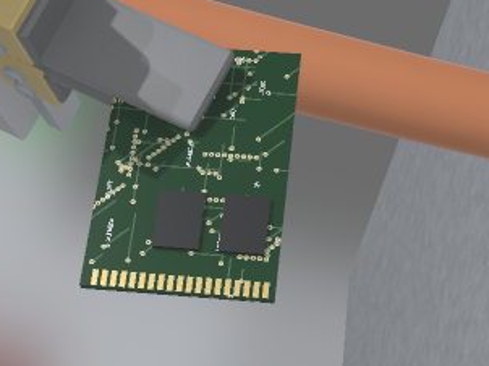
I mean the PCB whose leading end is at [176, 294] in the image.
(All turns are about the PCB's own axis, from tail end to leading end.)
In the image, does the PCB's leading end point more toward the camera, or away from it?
Toward
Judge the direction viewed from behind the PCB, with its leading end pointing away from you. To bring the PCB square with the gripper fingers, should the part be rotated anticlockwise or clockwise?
Clockwise
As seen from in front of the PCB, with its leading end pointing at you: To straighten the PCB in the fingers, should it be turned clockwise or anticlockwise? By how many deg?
3° anticlockwise
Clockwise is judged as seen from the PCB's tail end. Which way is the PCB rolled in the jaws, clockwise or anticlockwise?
Anticlockwise
